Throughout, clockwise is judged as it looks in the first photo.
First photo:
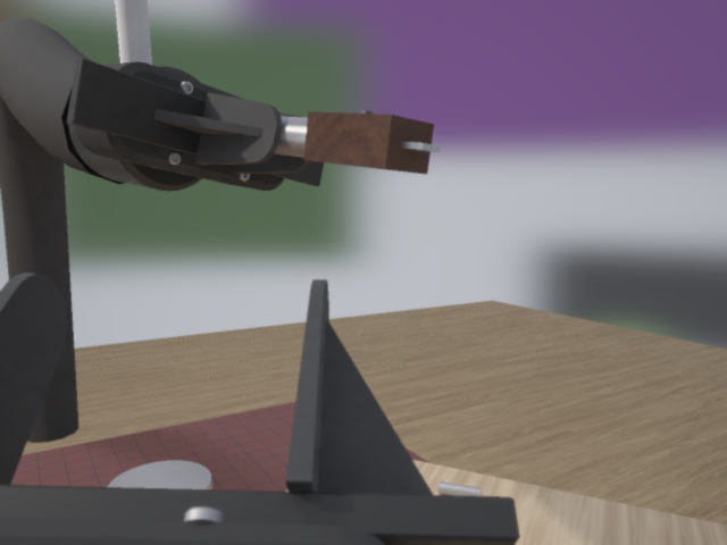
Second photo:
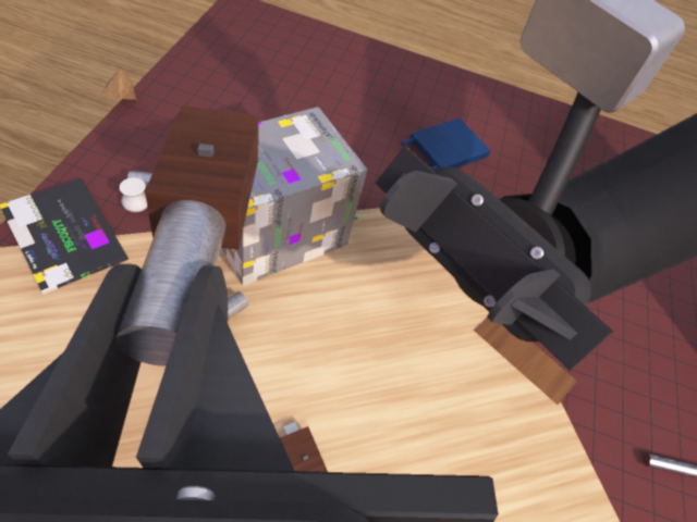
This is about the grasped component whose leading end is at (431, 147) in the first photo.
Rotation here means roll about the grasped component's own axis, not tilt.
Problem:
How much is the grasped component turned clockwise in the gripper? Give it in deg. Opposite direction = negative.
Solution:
-8
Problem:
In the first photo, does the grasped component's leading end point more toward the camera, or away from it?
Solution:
Toward
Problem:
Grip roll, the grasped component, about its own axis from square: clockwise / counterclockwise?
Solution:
Counterclockwise
